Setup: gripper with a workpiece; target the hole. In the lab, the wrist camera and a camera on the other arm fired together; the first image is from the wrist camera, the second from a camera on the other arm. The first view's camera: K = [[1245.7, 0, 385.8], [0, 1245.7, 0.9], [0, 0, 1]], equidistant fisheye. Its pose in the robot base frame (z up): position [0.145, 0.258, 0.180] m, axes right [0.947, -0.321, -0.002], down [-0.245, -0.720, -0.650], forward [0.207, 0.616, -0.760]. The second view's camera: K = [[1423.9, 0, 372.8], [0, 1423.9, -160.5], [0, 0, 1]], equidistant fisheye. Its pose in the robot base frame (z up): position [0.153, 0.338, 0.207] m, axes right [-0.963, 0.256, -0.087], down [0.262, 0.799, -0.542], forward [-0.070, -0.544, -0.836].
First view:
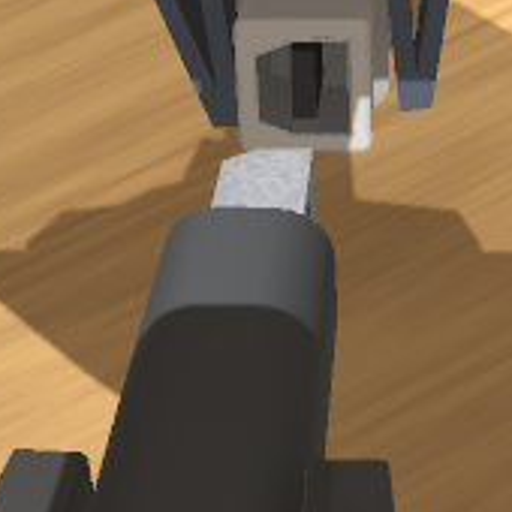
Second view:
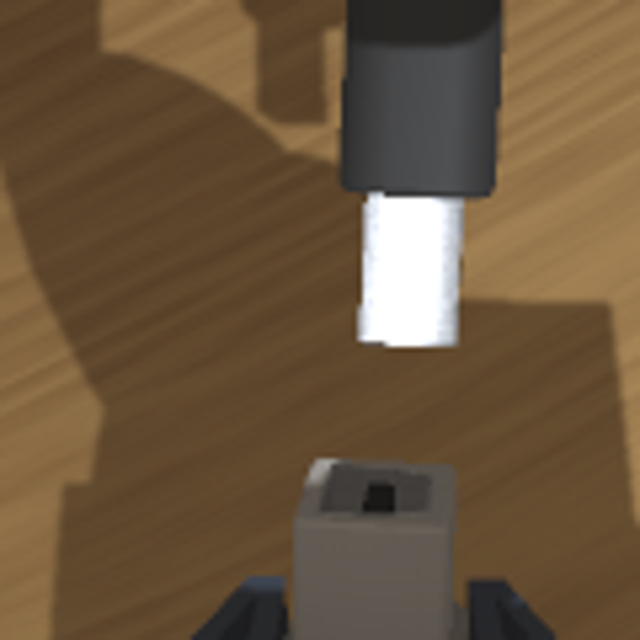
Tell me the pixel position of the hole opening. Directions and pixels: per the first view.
(302, 88)
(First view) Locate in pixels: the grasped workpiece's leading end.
(270, 188)
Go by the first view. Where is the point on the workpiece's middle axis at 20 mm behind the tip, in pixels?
(239, 352)
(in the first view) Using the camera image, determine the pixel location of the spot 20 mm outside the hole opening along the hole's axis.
(284, 187)
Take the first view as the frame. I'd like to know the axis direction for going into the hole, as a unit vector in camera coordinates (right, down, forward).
[0.00, -0.30, 0.95]
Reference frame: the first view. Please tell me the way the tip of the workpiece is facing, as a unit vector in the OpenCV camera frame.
[0.03, -0.43, 0.90]
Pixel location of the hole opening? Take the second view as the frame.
(378, 491)
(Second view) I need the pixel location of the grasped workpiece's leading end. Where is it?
(410, 337)
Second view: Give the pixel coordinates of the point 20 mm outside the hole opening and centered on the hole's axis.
(382, 255)
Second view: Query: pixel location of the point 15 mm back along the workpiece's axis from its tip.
(420, 152)
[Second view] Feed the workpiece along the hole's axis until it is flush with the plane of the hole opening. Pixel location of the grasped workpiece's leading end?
(407, 472)
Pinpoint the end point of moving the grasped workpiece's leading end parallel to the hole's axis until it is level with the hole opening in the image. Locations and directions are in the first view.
(282, 129)
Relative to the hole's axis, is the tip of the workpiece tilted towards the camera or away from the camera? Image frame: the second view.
Towards
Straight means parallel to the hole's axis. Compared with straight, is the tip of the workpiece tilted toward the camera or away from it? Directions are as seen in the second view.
The tip is tilted 8° toward the camera.
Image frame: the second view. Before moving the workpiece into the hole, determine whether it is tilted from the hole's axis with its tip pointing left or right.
Left
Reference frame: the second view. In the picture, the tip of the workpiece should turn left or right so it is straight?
right
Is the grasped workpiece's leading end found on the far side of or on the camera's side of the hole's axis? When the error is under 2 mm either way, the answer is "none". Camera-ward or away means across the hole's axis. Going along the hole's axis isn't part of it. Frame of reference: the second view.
Far side
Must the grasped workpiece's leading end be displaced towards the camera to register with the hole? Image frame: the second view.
Yes
